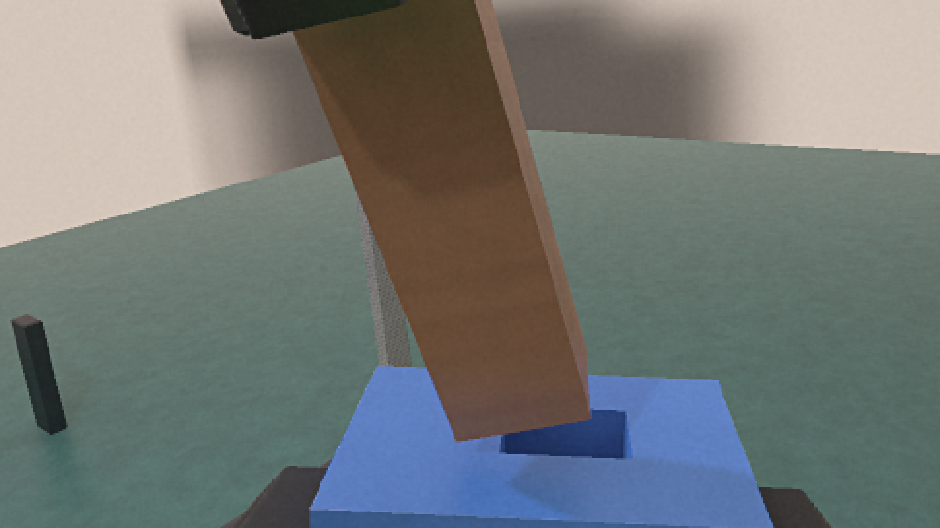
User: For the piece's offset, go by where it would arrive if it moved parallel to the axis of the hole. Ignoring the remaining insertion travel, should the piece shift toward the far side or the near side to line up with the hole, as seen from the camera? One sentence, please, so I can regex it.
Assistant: It should shift toward the far side.

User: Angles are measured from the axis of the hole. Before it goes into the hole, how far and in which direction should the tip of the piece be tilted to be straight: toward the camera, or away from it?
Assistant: 16° toward the camera

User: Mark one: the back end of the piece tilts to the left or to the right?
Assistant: left

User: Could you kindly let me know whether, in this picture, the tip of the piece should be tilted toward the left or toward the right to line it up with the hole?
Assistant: The tip should be tilted toward the left.

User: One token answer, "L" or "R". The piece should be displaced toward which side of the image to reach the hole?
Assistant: R

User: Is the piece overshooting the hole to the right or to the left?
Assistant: left
